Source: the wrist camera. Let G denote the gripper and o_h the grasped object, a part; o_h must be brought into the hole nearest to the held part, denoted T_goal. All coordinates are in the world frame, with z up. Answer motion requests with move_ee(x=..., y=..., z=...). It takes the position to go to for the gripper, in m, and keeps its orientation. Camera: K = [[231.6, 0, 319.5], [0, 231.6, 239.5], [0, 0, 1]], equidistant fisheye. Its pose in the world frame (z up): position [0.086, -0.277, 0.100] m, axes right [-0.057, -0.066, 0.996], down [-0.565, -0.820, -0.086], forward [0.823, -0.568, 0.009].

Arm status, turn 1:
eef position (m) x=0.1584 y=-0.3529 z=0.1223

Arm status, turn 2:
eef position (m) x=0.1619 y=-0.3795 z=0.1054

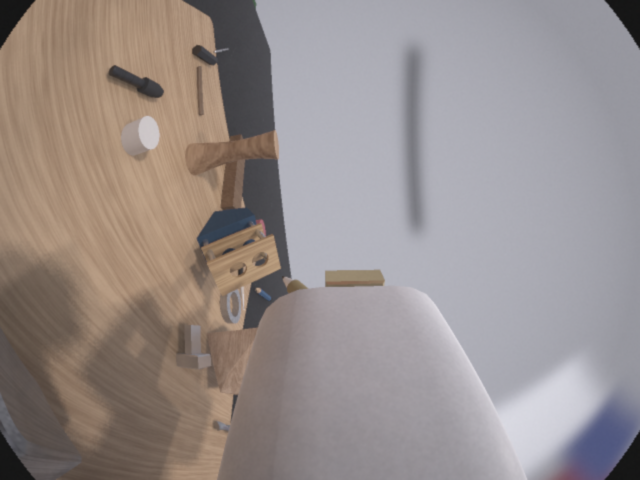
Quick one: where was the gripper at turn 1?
x=0.1584 y=-0.3529 z=0.1223
